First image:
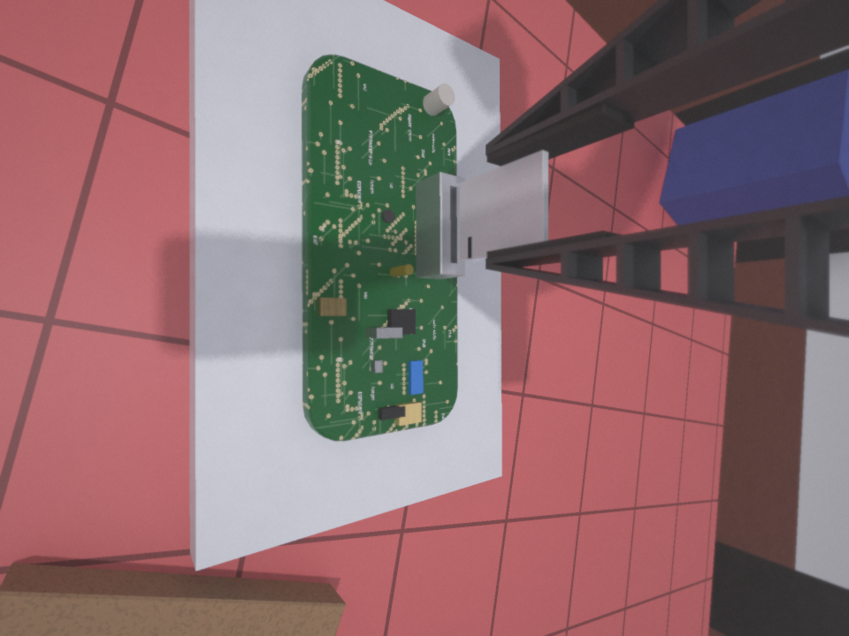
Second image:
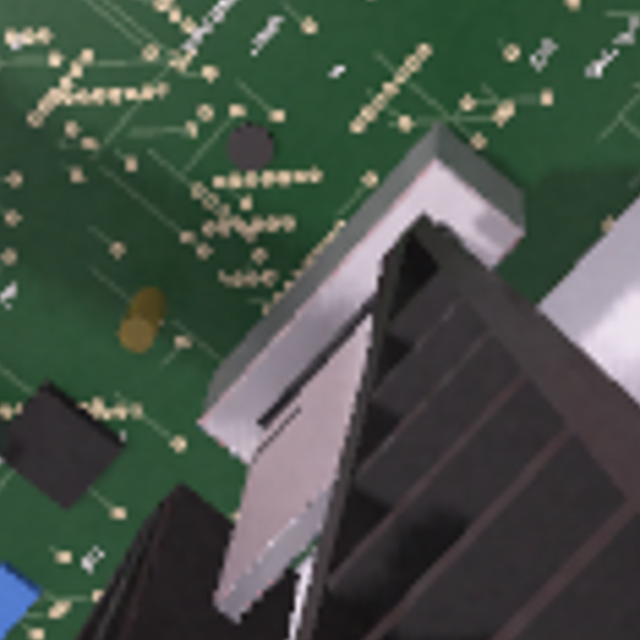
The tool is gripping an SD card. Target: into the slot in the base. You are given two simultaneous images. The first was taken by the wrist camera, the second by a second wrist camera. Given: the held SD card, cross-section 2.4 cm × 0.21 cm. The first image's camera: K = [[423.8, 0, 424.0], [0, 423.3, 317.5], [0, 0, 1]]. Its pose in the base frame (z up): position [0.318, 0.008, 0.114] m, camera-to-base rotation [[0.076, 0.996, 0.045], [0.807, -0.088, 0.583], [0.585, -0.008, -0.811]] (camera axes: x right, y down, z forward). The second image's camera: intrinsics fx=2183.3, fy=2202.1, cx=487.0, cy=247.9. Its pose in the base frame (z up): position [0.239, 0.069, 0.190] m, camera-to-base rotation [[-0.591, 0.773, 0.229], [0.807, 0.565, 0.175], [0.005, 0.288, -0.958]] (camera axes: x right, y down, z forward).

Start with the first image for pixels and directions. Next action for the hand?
It's lined up and straight, so guide it straight in.

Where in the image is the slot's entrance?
[453, 224]

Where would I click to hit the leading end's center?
[462, 221]

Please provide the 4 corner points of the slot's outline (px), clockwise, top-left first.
[450, 185], [456, 187], [457, 263], [450, 262]

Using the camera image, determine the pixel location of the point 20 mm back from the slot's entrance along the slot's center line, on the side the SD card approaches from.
[499, 211]

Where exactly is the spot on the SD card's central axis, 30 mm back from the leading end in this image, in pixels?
[539, 200]

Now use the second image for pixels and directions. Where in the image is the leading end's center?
[357, 346]

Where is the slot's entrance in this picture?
[358, 332]

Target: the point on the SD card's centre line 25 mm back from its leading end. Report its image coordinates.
[337, 461]

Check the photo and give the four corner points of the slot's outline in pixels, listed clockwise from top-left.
[439, 218], [464, 239], [280, 442], [256, 422]

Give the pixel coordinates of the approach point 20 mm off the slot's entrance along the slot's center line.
[345, 415]

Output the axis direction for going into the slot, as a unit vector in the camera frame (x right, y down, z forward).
[-0.01, -0.29, 0.96]

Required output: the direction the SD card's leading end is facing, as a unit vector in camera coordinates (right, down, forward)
[0.00, -0.29, 0.96]

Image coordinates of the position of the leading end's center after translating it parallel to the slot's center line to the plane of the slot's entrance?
[359, 331]

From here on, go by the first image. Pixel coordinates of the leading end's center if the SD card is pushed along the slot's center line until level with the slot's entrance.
[453, 224]
